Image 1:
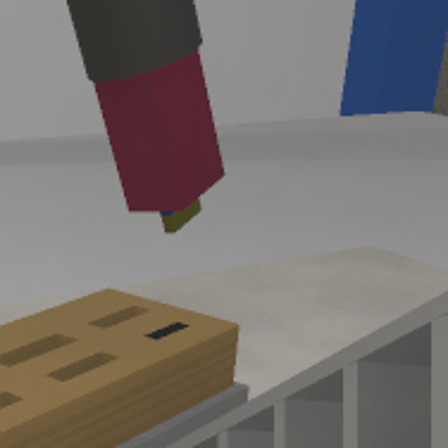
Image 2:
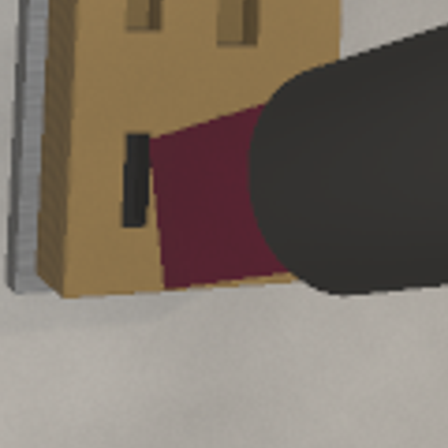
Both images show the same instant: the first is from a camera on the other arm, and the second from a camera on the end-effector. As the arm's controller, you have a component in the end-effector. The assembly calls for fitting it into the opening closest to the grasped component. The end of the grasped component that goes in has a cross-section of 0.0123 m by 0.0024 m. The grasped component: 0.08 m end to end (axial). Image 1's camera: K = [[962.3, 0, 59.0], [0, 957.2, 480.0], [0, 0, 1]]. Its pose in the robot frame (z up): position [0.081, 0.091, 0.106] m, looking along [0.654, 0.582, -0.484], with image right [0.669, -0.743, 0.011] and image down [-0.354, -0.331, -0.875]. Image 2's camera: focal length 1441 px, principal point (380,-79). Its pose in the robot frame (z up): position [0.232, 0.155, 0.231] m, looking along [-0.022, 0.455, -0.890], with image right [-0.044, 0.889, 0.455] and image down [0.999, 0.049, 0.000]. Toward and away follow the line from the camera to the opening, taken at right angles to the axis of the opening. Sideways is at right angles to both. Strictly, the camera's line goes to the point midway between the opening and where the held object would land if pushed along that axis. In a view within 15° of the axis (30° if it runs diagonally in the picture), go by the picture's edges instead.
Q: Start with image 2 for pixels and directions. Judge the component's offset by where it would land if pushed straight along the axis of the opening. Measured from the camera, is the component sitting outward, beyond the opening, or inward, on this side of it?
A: Inward
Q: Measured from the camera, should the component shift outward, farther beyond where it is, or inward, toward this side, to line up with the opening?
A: Outward
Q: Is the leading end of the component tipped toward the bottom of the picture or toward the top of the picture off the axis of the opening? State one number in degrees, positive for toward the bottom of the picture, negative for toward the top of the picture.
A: 18
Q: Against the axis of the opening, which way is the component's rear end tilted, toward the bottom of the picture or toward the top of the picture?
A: up
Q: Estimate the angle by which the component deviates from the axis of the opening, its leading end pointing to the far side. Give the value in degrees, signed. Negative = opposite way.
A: -1
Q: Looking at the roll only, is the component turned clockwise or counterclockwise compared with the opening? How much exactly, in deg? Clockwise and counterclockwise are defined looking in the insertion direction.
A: counterclockwise, 3 deg
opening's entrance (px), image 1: (167,330)
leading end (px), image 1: (183,222)
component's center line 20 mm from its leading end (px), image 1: (163,137)
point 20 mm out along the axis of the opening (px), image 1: (172,250)
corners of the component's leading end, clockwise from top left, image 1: (166,233), (192,211), (201,210), (174,233)
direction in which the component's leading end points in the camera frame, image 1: [0.29, 0.79, 0.54]
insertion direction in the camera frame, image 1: [-0.01, 0.87, 0.48]
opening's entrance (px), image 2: (136,180)
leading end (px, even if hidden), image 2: (181,213)
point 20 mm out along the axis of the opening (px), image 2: (181,203)
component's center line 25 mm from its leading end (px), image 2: (284,191)
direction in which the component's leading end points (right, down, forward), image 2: [-0.59, 0.26, 0.76]
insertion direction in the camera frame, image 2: [-0.46, 0.00, 0.89]
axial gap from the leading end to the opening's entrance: 27 mm
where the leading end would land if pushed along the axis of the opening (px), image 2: (119,180)
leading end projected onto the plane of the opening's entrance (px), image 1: (175,333)
